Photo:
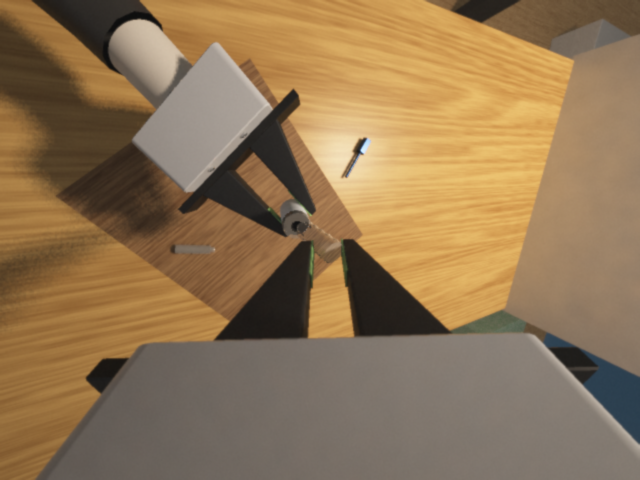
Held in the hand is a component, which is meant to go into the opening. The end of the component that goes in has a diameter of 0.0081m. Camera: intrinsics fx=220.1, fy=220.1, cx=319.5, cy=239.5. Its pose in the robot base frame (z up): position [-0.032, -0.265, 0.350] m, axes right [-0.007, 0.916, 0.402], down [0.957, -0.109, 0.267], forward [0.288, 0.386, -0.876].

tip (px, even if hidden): x=302, y=227
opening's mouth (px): x=297, y=226
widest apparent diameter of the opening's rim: 12 px
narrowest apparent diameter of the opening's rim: 11 px
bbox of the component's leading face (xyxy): [297, 222, 307, 232]
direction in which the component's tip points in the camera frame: [-0.40, -0.31, 0.86]
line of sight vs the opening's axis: 27 degrees
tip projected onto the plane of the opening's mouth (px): x=299, y=220
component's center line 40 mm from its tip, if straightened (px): x=313, y=259

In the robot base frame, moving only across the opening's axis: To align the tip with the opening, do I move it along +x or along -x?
+x

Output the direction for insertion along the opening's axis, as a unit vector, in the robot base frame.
[-0.22, 0.18, -0.96]

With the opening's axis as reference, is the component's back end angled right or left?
right

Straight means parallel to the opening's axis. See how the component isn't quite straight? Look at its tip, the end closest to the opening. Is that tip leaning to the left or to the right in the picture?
Left

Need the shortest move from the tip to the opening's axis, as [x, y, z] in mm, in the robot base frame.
[5.0, -1.8, -1.5]

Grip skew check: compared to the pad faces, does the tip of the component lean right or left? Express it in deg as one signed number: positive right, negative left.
-25

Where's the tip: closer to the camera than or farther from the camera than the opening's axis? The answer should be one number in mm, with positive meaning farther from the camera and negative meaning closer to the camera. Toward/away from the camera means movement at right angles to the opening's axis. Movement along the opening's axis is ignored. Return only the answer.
-4

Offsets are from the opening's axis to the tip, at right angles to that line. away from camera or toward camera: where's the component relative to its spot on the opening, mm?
toward camera, 4 mm

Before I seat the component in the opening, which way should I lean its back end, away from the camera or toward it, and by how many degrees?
Away from the camera, by 6 degrees.

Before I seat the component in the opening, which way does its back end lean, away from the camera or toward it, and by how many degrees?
Toward the camera, by 6 degrees.
